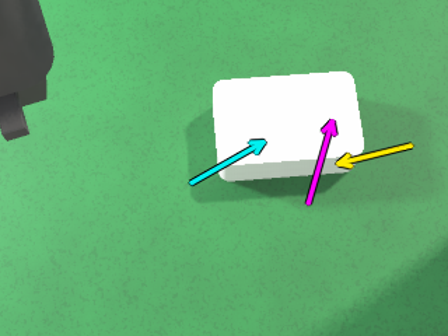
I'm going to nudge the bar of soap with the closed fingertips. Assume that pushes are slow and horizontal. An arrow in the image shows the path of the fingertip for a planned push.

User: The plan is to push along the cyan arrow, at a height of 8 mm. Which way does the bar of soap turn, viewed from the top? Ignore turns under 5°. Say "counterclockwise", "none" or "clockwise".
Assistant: none
